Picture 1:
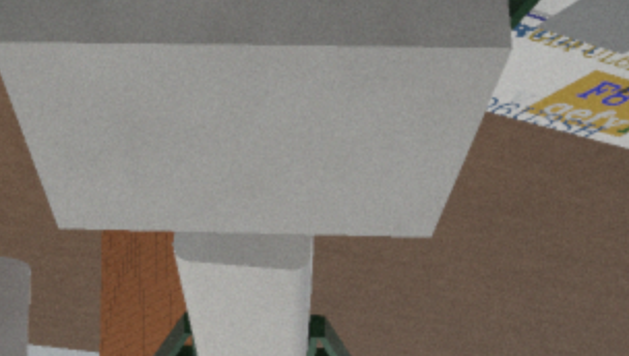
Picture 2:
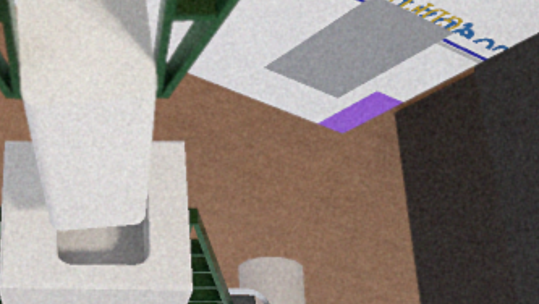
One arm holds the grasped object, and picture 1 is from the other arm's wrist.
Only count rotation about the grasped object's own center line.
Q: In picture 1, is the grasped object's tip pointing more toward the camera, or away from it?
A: toward
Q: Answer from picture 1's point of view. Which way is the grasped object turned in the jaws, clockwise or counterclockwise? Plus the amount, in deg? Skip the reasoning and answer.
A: 5° clockwise
